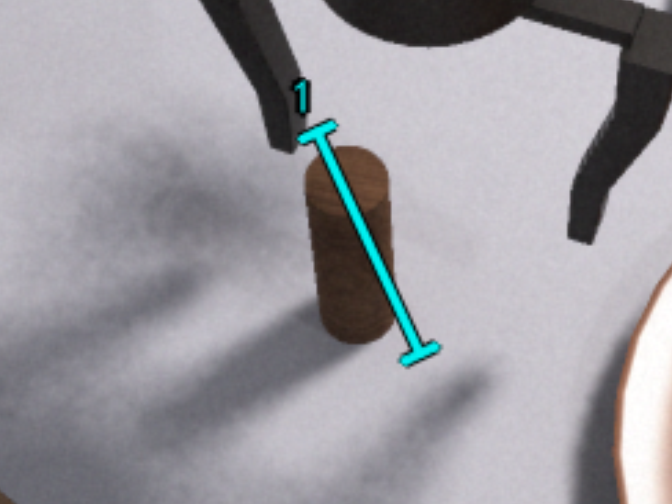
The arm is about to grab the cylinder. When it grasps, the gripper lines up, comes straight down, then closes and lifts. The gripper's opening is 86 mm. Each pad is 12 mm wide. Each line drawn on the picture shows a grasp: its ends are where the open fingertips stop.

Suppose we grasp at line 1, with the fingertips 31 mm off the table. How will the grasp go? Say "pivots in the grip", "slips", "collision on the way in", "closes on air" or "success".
success
